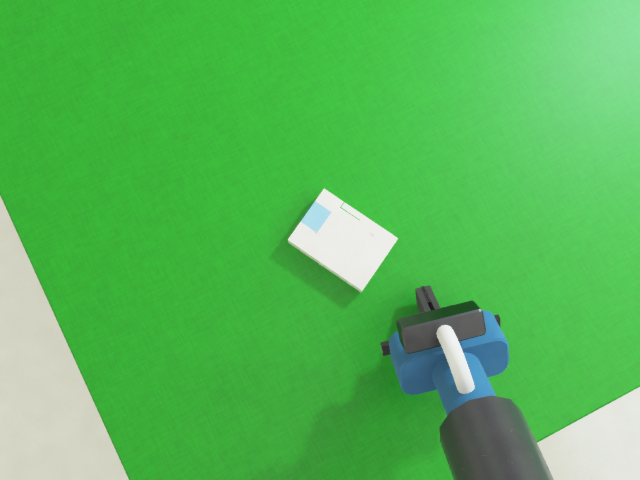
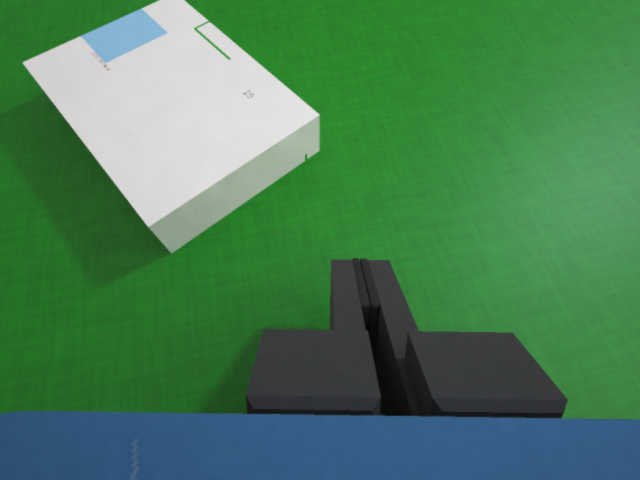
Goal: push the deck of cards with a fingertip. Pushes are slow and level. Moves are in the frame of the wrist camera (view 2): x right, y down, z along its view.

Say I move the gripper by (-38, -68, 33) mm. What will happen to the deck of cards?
It slides, and turns counterclockwise by about 25° (seen from above).

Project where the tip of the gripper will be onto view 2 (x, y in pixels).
(243, 93)

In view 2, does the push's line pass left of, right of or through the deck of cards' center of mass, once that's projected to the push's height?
Right of it
